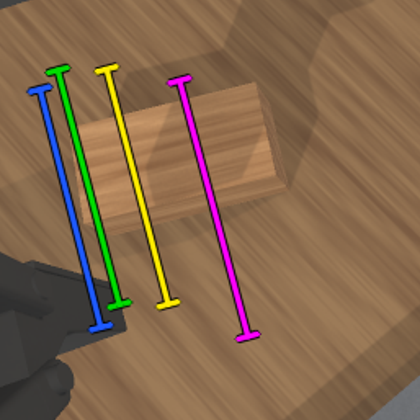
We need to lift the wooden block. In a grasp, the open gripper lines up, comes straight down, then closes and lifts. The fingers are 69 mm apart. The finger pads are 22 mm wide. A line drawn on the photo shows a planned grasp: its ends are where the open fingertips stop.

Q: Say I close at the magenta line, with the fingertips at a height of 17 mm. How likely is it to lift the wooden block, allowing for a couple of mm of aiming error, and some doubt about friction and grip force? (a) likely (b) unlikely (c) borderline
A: b
